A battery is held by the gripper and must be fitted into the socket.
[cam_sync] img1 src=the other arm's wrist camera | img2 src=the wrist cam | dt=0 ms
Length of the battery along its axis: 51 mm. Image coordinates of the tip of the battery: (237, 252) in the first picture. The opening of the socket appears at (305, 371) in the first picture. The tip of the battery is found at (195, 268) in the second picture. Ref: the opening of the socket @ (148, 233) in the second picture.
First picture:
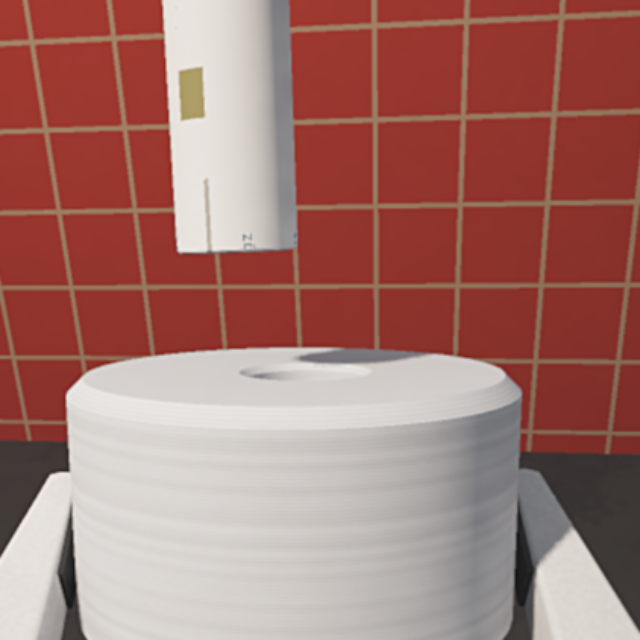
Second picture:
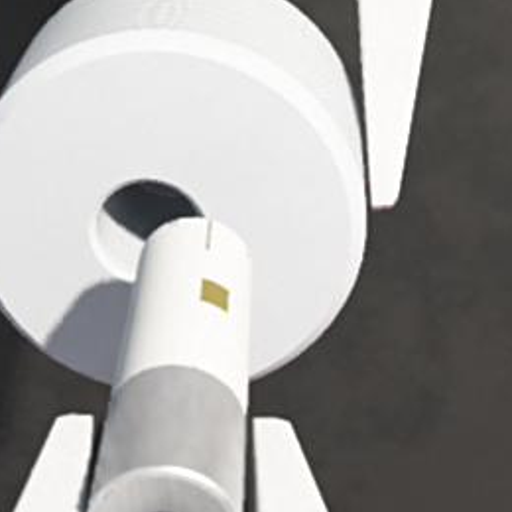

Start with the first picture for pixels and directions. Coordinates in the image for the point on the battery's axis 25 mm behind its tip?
(227, 29)
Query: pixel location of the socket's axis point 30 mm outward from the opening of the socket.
(303, 119)
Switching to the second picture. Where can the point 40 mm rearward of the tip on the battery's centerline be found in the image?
(171, 464)
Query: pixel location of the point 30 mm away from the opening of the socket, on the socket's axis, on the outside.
(118, 352)
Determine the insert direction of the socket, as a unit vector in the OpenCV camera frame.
[0.12, -0.55, 0.83]
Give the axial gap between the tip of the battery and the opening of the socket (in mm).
14.7 mm
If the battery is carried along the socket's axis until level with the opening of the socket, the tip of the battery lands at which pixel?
(204, 215)
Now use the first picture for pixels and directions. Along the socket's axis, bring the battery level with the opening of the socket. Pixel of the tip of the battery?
(240, 374)
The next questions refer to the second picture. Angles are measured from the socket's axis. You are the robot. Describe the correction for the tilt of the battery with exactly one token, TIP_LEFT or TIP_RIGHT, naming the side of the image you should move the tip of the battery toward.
TIP_RIGHT
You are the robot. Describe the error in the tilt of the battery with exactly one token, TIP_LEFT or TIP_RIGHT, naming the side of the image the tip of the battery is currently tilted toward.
TIP_LEFT
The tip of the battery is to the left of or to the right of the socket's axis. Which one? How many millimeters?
right, 6.9 mm
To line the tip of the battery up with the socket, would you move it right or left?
left
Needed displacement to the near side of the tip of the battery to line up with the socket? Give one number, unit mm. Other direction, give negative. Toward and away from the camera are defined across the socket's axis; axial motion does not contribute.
-4.6
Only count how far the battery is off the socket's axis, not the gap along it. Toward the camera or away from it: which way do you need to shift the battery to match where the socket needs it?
Away
